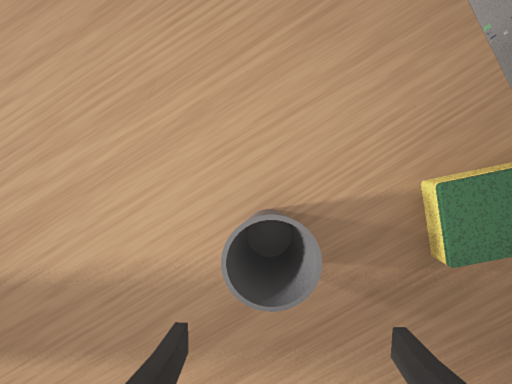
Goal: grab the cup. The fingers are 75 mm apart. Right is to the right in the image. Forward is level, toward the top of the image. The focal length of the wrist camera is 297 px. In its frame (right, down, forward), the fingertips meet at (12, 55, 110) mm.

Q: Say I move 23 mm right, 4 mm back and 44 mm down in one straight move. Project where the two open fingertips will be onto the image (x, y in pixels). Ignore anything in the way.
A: (253, 293) and (399, 296)

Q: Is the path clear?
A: Yes.

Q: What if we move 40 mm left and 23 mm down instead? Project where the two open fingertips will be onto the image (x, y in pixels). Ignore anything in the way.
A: (113, 305) and (279, 309)

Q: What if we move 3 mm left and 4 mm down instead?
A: (181, 331) and (378, 336)

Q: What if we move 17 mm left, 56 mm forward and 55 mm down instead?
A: (179, 175) and (319, 177)

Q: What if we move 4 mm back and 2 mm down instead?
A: (189, 345) and (389, 350)

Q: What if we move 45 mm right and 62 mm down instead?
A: (293, 273) and (425, 275)

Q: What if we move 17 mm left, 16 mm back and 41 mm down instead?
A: (176, 317) and (321, 320)
